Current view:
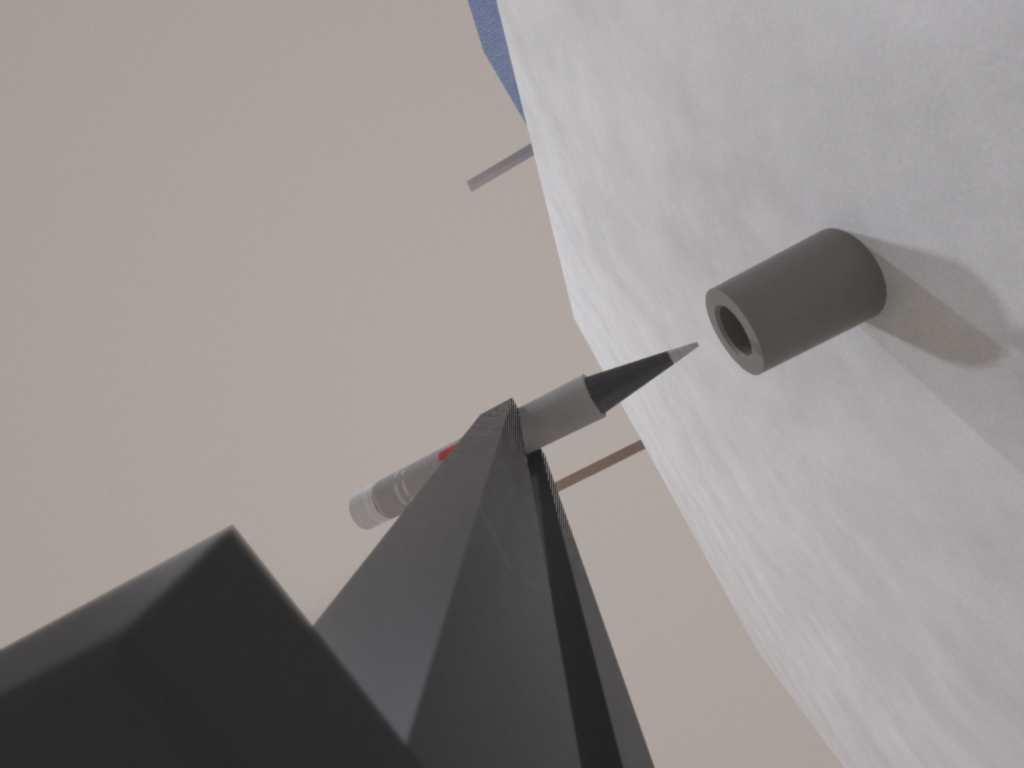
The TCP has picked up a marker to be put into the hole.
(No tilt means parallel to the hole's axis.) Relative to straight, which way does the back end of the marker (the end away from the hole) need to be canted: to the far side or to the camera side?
Camera side
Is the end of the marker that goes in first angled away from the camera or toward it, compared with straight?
toward
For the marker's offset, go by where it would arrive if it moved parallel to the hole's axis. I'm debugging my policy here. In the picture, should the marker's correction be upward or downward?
Downward
